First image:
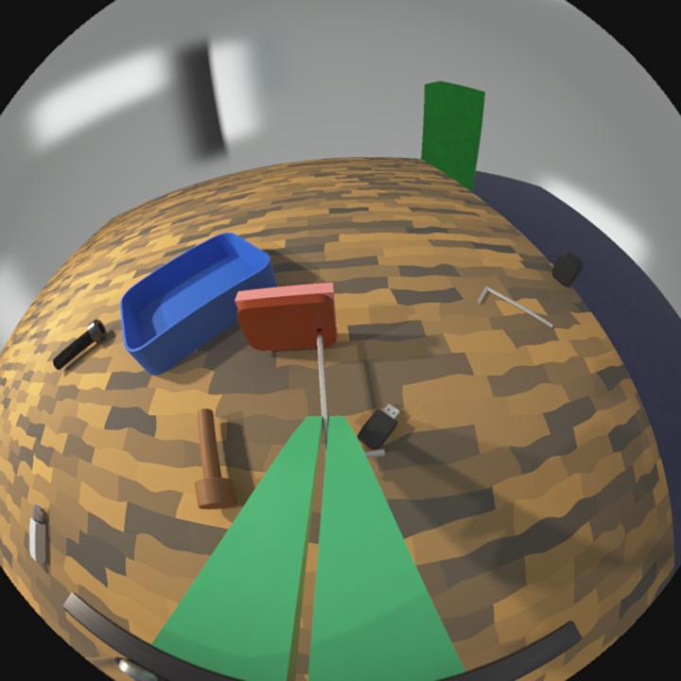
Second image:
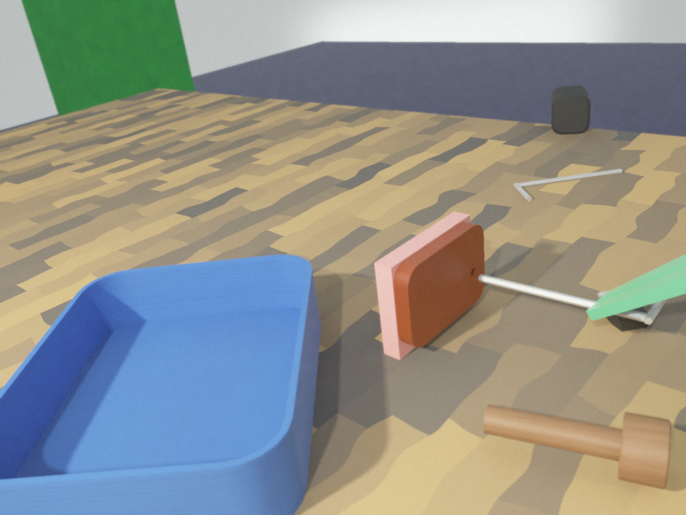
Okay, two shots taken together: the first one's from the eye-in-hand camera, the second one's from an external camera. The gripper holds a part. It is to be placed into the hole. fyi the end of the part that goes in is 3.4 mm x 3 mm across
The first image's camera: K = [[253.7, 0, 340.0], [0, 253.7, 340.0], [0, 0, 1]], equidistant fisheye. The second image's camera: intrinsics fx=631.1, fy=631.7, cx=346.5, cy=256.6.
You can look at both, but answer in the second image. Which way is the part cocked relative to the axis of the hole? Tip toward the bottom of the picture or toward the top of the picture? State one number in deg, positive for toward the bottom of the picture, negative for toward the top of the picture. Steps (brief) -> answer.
Tip at [479, 277]
50 mm back along its center line: [592, 304]
If it were straight, that would be at [589, 308]
The difference has a component of 4.2 px toward the top of the picture
At about 2.5 px/mm, that's 4.2 / 2.5 = 1.7 mm
Its back end leans asin(1.7 / 50) = 2° that way, so its tip points toward the bottom of the picture
Answer: 2

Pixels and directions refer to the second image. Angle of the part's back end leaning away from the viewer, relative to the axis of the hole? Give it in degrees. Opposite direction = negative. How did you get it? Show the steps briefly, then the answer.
If it were straight, the part would be seen about 62° from end-on
It's seen about 65° from end-on
Its back end leans 65 - 62 = 3° away from the viewer, so its tip points toward the viewer
Answer: 3

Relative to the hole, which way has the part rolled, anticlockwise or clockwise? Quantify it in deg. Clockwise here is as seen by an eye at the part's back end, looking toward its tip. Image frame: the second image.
Can't tell exactly from this view: probably between 32 degrees clockwise and 11 degrees anticlockwise. I'd look again from closer, or from another side.
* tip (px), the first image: [319, 336]
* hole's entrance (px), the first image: [319, 330]
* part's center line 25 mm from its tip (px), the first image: [322, 372]
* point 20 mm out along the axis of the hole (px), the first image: [318, 357]
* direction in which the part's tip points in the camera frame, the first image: [-0.10, -0.77, 0.63]
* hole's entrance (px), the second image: [473, 272]
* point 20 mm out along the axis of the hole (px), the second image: [513, 283]
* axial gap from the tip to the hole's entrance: 3.1 mm
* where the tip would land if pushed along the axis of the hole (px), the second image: [473, 276]
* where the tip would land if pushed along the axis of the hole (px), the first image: [320, 332]

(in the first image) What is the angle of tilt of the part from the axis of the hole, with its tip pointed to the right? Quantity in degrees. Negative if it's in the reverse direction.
-3
